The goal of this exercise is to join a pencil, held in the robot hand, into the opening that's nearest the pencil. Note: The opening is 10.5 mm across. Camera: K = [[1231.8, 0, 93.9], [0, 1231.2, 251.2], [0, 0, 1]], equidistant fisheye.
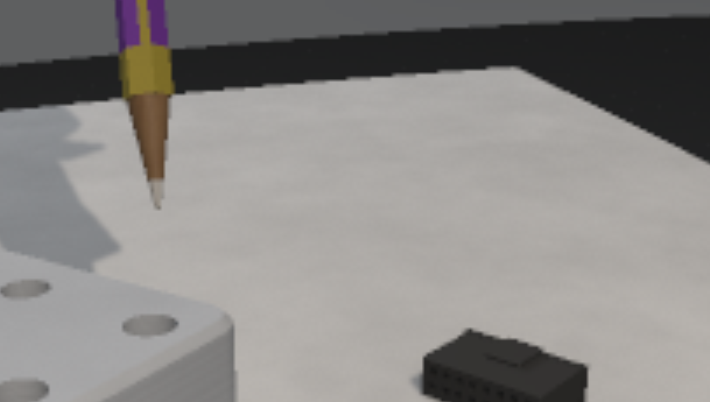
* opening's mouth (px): (149, 325)
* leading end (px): (158, 208)
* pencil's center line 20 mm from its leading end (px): (148, 103)
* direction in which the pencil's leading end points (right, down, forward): [0.08, 0.99, -0.14]
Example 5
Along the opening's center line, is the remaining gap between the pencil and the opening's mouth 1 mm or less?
no
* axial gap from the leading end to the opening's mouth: 0.0217 m
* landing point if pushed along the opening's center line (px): (164, 317)
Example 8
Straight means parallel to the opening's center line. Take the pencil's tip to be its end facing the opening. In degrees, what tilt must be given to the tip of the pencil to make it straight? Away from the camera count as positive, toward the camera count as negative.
+28°
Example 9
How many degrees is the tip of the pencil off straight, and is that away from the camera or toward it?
28°, toward the camera
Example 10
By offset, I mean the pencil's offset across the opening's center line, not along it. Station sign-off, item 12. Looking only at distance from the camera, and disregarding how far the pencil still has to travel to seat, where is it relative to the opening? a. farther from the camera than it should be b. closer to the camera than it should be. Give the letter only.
a
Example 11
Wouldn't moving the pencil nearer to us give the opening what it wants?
Yes
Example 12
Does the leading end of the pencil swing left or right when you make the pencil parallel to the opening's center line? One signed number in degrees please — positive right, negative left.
-1
